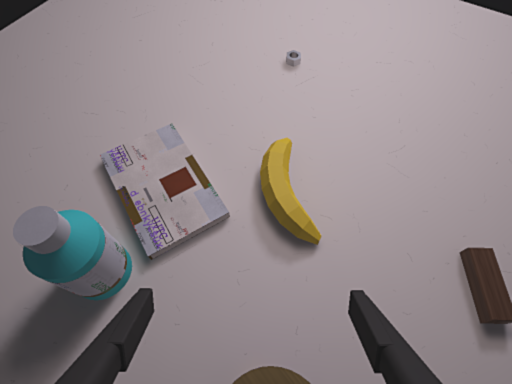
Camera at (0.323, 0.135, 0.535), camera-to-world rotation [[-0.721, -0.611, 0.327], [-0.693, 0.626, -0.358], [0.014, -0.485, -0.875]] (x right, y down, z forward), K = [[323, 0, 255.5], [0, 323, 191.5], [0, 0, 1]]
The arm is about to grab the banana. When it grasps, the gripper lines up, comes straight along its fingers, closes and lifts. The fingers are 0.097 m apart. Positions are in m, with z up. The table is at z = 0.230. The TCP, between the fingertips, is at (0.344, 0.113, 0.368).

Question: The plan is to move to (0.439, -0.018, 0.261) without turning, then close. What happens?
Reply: It slips out as the fingers close.
